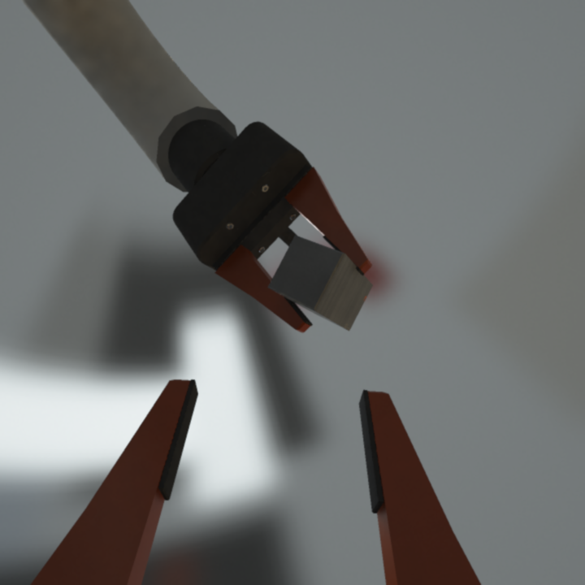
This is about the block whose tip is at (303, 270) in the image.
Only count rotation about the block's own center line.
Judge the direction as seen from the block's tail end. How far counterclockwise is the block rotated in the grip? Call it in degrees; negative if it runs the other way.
-20.2

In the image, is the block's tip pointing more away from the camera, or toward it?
Toward

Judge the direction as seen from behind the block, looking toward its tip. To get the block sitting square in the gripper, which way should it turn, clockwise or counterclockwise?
Counterclockwise

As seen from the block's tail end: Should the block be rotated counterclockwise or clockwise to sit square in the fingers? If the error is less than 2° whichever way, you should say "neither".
Counterclockwise
